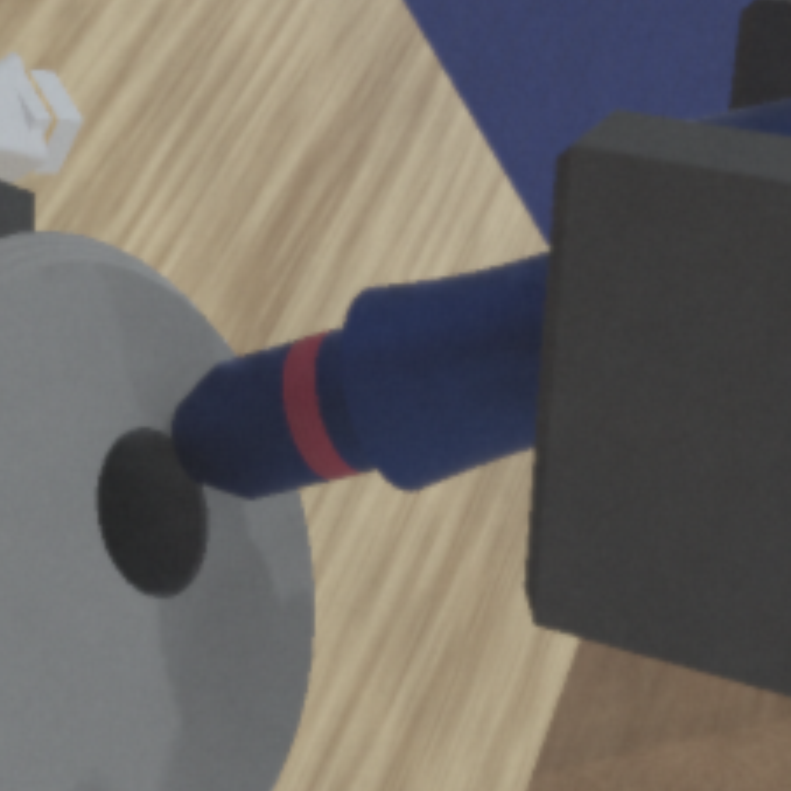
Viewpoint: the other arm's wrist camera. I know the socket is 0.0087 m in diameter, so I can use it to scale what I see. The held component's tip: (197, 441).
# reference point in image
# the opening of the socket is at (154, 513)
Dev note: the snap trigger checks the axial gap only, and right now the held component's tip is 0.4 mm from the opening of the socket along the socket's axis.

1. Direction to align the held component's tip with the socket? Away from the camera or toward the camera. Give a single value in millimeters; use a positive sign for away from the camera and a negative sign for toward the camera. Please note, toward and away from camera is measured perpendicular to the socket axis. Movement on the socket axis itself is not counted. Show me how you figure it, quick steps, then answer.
Tip at (197, 441), socket at (154, 513)
Gap along the axis ≈ 0.4 mm
Pushed straight in, it lands at (191, 442)
Its miss has a component of 49.5 px away from the camera
Scale that way ≈ 11.7 px/mm
Offset = 49.5 / 11.7 = 4.2 mm
So: -4.2
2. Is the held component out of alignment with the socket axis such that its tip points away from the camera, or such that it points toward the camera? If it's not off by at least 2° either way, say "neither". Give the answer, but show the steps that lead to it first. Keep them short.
If it were straight, the held component would be seen about 52° from end-on
It's seen about 58° from end-on
Its rear end leans 58 - 52 = 6° away from the camera, so its tip points toward the camera
So: toward
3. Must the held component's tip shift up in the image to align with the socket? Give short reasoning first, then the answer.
Tip at (197, 441), socket at (154, 513)
Gap along the axis ≈ 0.4 mm
Pushed straight in, it lands at (191, 442)
Its miss has a component of 61.6 px up in the image
Scale that way ≈ 18.67 px/mm
Offset = 61.6 / 18.67 = 3.3 mm
So: no
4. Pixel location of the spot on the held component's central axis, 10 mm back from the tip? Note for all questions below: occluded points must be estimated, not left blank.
(355, 400)
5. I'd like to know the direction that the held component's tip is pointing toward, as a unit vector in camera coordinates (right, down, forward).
[-0.80, 0.11, 0.60]
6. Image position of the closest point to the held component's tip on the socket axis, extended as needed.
(160, 512)
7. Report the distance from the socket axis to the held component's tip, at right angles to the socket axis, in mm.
5.4
